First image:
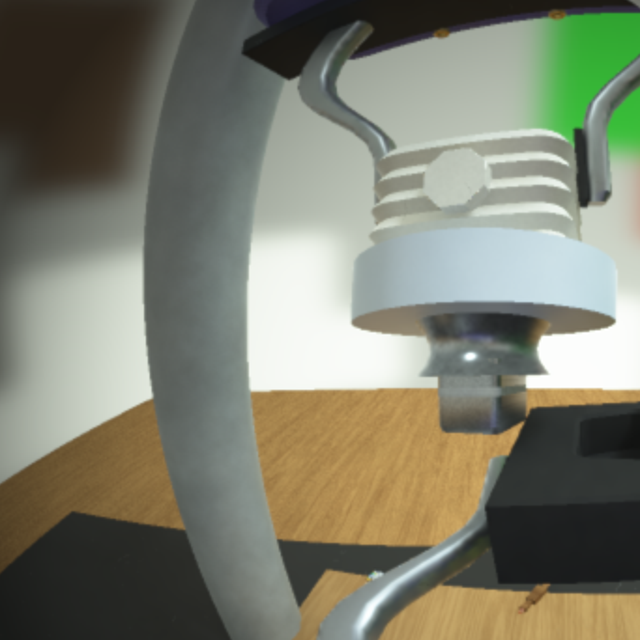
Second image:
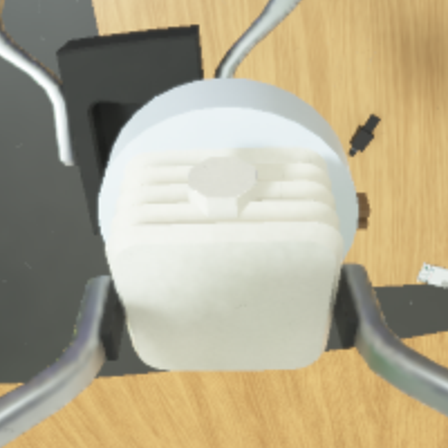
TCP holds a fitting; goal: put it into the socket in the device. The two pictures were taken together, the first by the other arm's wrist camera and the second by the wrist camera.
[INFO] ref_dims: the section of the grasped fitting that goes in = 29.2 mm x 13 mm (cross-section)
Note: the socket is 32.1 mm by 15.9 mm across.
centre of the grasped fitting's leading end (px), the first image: [486, 425]
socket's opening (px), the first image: [615, 431]
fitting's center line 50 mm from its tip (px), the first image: [488, 196]
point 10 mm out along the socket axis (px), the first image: [613, 385]
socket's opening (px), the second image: [128, 157]
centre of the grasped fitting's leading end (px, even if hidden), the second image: [228, 141]
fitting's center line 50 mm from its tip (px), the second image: [227, 294]
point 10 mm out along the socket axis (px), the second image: [123, 173]
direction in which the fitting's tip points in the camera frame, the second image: [0.06, -0.71, 0.70]
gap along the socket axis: 3.8 mm
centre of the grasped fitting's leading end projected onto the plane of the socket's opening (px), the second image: [228, 135]
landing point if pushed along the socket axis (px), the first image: [488, 443]
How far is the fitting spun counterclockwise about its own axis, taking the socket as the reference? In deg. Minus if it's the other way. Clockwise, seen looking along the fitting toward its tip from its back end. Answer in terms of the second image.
-1
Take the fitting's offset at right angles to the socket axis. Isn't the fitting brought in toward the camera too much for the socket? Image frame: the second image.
Yes
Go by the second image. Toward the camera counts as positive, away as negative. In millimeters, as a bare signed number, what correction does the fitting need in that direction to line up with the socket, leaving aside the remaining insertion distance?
-9.4
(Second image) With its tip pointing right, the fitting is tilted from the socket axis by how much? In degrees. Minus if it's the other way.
1
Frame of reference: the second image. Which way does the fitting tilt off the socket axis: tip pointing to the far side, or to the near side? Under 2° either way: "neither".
near side
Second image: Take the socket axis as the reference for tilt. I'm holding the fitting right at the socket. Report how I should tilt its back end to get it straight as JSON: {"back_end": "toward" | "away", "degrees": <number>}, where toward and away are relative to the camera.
{"back_end": "toward", "degrees": 12}
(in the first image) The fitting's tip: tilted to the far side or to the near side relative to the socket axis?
near side
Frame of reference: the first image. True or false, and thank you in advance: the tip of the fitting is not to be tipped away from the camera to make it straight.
False
